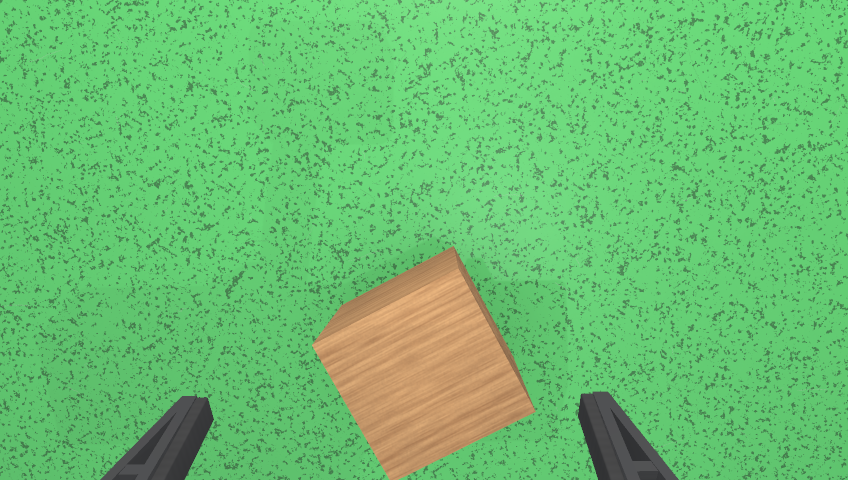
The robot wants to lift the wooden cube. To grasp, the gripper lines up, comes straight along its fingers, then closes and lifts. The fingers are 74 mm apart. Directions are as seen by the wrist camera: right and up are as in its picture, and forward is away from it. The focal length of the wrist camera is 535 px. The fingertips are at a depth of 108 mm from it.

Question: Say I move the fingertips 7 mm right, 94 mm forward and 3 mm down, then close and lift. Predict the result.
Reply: It's held firmly, and lifts cleanly.

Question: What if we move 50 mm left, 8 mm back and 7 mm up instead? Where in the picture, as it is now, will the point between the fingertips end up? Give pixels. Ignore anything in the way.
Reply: (118, 383)

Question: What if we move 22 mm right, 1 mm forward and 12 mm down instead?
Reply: (500, 461)

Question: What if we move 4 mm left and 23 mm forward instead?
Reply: (383, 376)

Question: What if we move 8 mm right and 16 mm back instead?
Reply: (436, 434)

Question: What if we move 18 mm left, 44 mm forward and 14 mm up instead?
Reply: (338, 308)

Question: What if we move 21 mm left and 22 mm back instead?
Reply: (253, 449)

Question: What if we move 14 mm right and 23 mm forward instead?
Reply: (456, 376)
